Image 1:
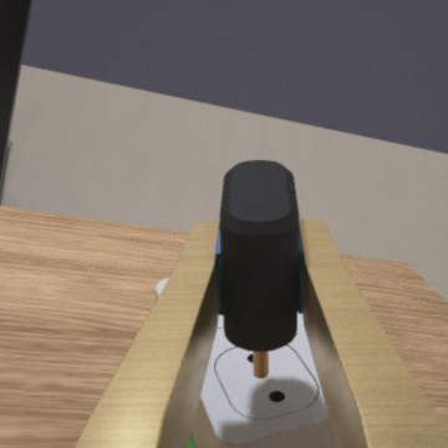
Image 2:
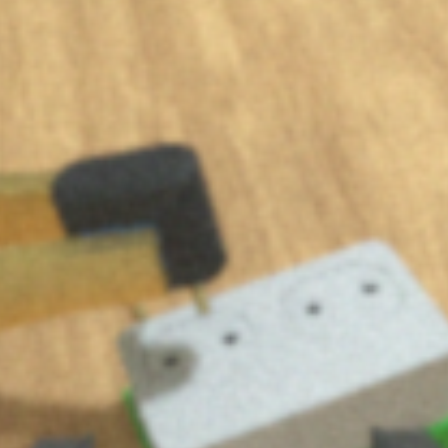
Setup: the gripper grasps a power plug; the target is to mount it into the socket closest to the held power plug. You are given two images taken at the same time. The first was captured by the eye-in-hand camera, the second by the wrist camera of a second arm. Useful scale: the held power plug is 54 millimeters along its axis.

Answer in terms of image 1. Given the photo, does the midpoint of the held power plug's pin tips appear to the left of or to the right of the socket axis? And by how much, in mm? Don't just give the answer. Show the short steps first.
Tip at (260, 351), socket at (265, 376)
Gap along the axis ≈ 13.9 mm
Pushed straight in, it lands at (261, 389)
Its miss has a component of 4.1 px to the left
Scale that way ≈ 3.24 px/mm
Offset = 4.1 / 3.24 = 1.3 mm
=> 1.3 mm left
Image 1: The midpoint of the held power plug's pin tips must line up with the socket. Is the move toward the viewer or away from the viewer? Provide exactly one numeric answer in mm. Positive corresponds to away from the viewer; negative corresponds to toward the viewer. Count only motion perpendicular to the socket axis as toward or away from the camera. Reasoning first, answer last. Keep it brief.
Image 1: tip at (260, 351), socket at (265, 376)
Image 2: tip at (172, 315), socket at (200, 350)
Let g be the gap along the axis, d the offset away from image 1's camera, and s the offset to the right in image 1
s ≈ -1.3 mm
In image 1 it looks 7.0 mm out along the axis: 0.77 g + 0.64 d = 7.0
In image 2 it looks -5.3 mm across the axis (right is positive): 0.98 d - 0.22 s = -5.3
Solving: g = 13.8 mm, d = -5.7 mm
=> 5.7
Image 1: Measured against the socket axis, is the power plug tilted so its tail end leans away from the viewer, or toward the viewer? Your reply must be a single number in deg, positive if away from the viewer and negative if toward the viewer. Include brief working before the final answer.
If it were straight, the power plug would be seen about 52° from end-on
It's seen about 49° from end-on
Its tail end leans 52 - 49 = 3° toward the viewer, so its tip points away from the viewer
=> -3
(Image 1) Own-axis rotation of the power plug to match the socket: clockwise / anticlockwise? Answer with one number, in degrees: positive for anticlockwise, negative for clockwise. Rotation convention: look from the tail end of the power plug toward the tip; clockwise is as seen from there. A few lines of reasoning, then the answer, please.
Across its tip, its midline runs from (253, 351) to (267, 351)
Matched to the socket, that would run from (254, 353) to (267, 349)
So it's rolled about 21° clockwise
=> 21
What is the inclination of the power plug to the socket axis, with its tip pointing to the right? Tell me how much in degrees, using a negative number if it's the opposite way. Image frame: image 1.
0
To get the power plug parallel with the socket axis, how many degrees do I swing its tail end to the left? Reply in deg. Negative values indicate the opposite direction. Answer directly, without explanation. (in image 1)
0
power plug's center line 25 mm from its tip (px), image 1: (260, 280)
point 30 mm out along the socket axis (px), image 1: (264, 293)
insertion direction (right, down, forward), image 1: [0.01, 0.94, 0.33]
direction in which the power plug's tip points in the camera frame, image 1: [0.01, 0.92, 0.39]
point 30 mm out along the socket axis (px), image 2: (181, 275)
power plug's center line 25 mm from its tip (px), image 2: (150, 250)
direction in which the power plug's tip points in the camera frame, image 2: [0.22, 0.69, 0.69]
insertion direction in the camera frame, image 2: [0.16, 0.70, 0.69]
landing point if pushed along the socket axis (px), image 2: (182, 349)
